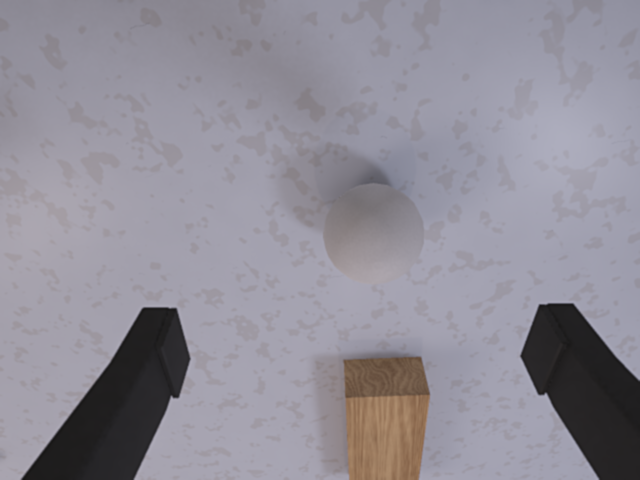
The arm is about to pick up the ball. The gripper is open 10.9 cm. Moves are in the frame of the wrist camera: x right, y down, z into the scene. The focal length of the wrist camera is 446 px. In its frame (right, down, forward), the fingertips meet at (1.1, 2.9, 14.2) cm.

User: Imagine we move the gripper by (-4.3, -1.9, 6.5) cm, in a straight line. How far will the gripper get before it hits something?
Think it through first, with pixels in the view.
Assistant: Path of the gripper's tip: (355, 332) to (250, 261)
Height above the table: 9.4 cm to 3.0 cm
After 6.2 cm, a finger hits the ball at (396, 262).
Answer: About 6.2 cm

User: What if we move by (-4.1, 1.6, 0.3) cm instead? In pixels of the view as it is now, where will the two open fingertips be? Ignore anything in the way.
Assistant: (63, 379) and (397, 377)

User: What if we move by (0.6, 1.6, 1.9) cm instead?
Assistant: (216, 368) and (519, 365)

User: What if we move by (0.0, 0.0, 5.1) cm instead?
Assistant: (220, 308) and (472, 306)
